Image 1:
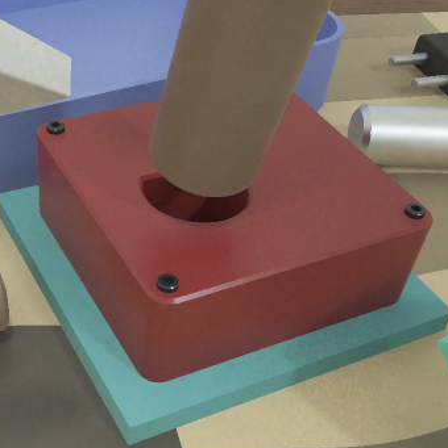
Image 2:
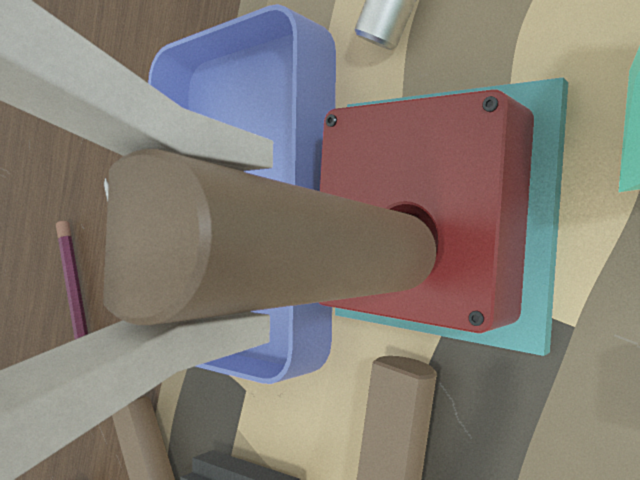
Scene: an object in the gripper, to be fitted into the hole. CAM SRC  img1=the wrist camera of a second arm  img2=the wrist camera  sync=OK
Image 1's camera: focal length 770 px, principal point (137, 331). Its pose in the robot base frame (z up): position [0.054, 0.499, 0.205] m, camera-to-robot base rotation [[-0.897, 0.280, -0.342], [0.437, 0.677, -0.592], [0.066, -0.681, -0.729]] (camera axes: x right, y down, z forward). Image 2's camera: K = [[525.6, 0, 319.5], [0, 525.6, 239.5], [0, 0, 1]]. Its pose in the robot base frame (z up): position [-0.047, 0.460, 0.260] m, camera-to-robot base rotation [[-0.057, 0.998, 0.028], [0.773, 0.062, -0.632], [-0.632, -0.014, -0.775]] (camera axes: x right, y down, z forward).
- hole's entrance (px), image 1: (196, 186)
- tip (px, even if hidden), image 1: (202, 159)
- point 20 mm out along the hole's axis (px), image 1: (205, 121)
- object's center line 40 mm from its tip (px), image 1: (251, 19)
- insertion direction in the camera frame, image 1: [-0.07, 0.68, 0.73]
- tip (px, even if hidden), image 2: (398, 252)
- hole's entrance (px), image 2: (403, 240)
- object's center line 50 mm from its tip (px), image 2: (338, 248)
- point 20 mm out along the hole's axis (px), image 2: (374, 240)
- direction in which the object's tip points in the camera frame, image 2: [0.47, 0.04, 0.88]
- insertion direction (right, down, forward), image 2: [0.63, 0.01, 0.77]
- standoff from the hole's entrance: 14.0 mm
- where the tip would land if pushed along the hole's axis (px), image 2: (417, 252)
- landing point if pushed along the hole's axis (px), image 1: (195, 203)
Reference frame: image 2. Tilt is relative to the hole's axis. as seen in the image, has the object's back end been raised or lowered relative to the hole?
it's been raised.
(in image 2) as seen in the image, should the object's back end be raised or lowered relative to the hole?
it should be lowered.
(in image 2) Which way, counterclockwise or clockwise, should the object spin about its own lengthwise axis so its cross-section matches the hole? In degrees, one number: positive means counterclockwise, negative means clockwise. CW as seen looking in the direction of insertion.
-3
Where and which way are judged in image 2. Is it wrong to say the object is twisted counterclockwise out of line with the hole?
No
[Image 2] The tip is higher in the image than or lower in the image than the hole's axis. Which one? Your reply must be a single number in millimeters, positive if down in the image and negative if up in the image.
4.2
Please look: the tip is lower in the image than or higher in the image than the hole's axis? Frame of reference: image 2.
lower
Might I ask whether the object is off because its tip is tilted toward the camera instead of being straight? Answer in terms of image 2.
No
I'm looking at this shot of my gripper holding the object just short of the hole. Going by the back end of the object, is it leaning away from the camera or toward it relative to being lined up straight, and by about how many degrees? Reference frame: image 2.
Toward the camera, 11°
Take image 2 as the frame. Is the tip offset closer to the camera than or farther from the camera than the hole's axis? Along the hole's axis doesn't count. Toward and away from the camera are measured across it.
closer
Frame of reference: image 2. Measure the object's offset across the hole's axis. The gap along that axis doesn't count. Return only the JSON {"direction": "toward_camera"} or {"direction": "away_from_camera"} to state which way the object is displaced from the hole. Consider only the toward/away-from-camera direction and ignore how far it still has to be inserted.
{"direction": "toward_camera"}
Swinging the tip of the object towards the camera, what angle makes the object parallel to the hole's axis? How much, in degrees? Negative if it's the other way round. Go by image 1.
8
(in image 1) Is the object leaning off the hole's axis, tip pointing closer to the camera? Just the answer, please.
no
